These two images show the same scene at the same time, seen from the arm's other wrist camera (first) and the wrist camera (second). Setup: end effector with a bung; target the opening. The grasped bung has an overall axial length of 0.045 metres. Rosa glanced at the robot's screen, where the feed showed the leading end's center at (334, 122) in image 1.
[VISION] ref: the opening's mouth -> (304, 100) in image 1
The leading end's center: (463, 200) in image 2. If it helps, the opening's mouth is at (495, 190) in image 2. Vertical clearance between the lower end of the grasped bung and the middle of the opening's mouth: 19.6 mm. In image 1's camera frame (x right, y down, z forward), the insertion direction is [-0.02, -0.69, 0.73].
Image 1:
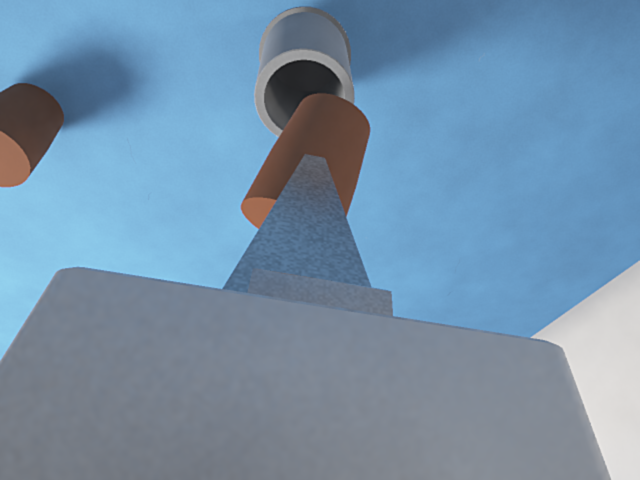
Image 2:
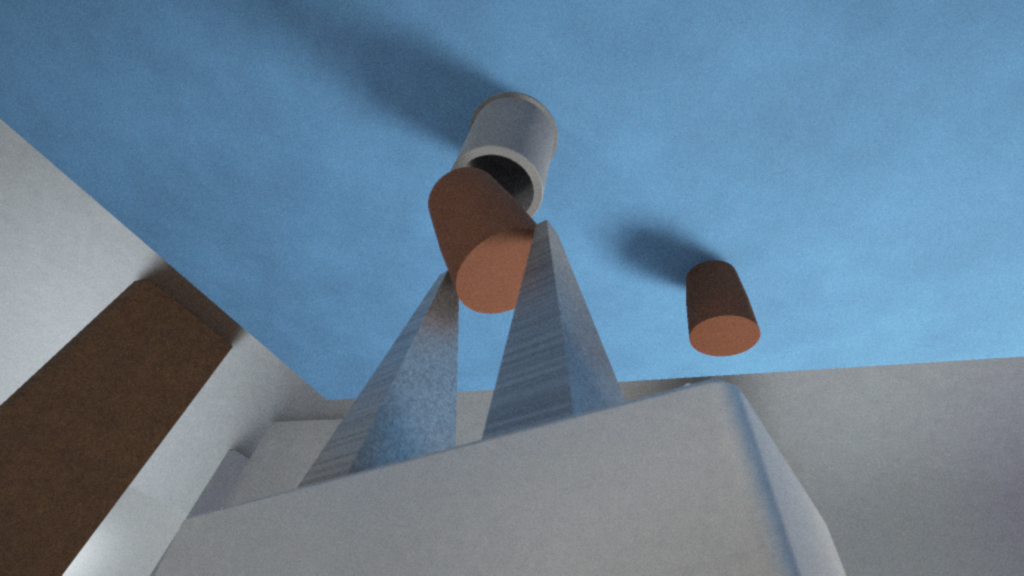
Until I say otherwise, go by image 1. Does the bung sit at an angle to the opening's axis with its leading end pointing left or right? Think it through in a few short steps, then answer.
Leading end at (334, 122)
10 mm back along its center line: (325, 143)
If it were straight, that would be at (335, 135)
The difference has a component of 10.5 px left
At about 2.79 px/mm, that's 10.5 / 2.79 = 3.8 mm
Its tail end leans asin(3.8 / 10) = 22° that way, so its leading end points right
Final answer: right
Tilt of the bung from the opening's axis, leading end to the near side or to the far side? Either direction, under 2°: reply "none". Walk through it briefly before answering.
Leading end at (334, 122)
10 mm back along its center line: (325, 143)
If it were straight, that would be at (335, 135)
The difference has a component of 9.1 px to the far side
At about 2.48 px/mm, that's 9.1 / 2.48 = 3.7 mm
Its tail end leans asin(3.7 / 10) = 22° that way, so its leading end points to the near side
Final answer: near side
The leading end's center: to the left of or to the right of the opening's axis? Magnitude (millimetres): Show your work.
Leading end at (334, 122), opening at (304, 100)
Gap along the axis ≈ 19.6 mm
Pushed straight in, it lands at (331, 98)
Its miss has a component of 27.4 px right
Scale that way ≈ 2.47 px/mm
Offset = 27.4 / 2.47 = 11.1 mm
Final answer: right, 11.1 mm
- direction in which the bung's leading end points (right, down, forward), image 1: [0.34, -0.87, 0.36]
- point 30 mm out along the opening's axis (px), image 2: (481, 233)
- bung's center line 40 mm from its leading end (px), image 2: (501, 263)
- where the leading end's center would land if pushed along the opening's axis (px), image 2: (474, 173)
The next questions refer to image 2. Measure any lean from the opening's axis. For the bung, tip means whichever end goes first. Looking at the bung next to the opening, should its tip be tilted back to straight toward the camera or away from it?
Its tip should be tilted back toward the camera.
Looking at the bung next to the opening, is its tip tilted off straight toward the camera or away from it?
Its tip is tilted off away from the camera.
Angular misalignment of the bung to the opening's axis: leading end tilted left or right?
left
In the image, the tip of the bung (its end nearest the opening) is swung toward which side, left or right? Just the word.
left
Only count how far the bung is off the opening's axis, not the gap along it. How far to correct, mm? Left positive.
-10.5 mm
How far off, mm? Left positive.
10.5 mm
